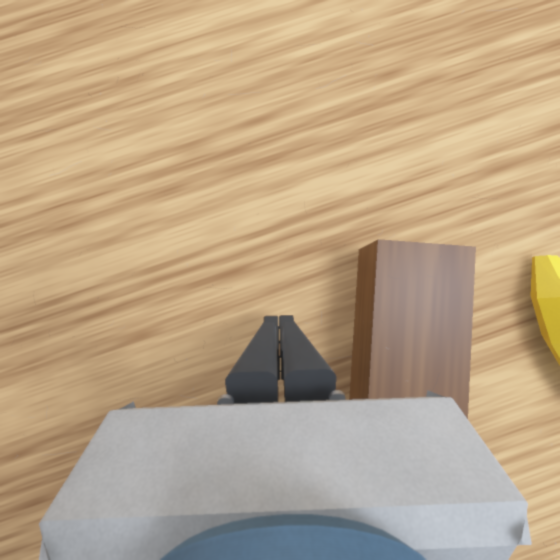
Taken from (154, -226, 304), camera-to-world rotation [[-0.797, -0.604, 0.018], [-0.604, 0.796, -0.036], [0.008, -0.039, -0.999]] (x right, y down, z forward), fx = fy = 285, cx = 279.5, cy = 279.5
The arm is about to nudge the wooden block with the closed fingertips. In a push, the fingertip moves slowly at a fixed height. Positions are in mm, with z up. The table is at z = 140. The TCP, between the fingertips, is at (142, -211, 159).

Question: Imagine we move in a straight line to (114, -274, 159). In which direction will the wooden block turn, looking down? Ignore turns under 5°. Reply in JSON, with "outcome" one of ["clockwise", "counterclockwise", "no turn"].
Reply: {"outcome": "clockwise"}

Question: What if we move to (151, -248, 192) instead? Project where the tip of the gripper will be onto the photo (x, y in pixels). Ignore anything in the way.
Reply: (317, 252)

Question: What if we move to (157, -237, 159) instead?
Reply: (285, 270)

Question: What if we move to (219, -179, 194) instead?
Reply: (69, 286)

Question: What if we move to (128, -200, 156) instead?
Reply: (287, 362)

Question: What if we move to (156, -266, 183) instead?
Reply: (329, 213)
